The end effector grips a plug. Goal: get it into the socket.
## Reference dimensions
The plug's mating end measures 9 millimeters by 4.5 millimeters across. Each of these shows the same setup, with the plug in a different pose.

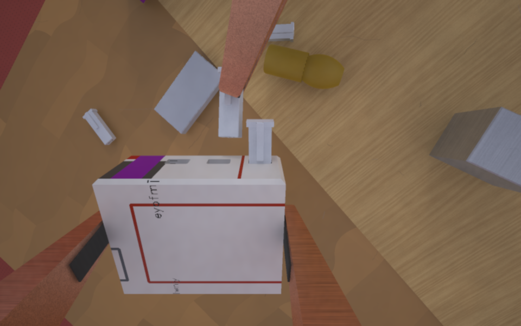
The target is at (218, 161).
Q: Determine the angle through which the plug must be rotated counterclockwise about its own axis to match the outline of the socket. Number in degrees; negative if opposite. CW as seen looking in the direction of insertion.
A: 17

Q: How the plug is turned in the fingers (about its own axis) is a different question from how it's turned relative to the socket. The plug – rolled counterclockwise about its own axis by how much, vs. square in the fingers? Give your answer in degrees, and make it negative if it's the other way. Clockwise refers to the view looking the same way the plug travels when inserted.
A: -17

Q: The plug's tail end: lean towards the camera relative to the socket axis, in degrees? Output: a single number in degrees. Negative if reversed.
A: -19

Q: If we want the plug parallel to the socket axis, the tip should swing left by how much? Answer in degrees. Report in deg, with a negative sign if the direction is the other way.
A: -5

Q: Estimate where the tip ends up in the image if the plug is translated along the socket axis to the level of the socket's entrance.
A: (231, 157)

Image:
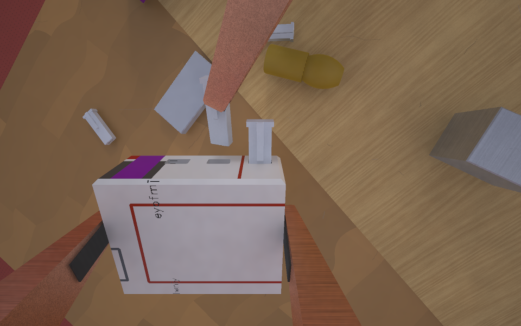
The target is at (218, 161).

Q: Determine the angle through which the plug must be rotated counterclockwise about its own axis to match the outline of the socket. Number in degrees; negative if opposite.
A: 18

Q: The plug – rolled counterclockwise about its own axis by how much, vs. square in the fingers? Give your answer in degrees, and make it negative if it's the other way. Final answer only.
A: -19

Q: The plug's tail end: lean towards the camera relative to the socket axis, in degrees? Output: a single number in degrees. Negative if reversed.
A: 11

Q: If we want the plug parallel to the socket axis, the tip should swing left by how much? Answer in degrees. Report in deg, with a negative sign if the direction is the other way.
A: 2

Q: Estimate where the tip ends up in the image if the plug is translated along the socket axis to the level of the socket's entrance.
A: (222, 152)

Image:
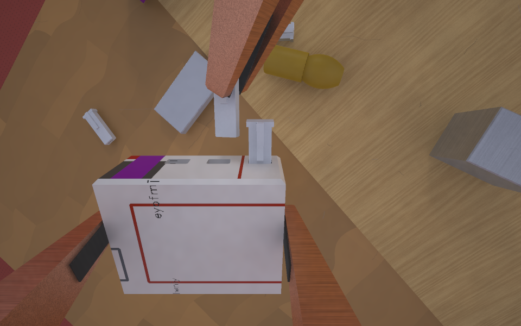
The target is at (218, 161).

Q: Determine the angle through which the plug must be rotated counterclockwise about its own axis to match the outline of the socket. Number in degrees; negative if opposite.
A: 14

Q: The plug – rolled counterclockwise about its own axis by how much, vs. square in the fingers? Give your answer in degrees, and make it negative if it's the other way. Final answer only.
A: 10

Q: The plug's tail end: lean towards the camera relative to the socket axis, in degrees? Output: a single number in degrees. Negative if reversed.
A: -9

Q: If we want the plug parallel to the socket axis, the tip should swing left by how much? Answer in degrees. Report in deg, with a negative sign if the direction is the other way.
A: -2

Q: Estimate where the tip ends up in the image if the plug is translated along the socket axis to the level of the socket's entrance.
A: (228, 159)

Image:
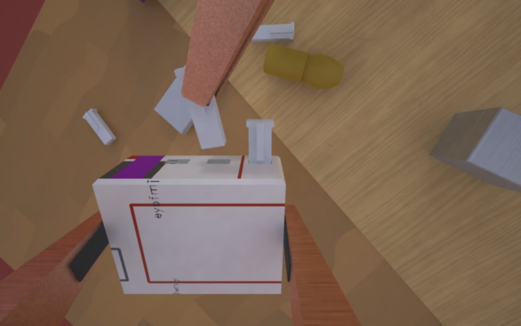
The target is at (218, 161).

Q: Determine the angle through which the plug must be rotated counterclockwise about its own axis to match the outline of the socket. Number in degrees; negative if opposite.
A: 2

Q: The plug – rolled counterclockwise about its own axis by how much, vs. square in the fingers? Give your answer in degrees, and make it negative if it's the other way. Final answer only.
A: -1

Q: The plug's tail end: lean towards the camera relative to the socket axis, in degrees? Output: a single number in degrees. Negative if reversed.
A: 3

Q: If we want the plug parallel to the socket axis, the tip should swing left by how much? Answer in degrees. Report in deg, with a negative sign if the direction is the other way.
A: 11

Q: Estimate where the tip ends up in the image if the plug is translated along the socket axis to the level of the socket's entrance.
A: (215, 166)
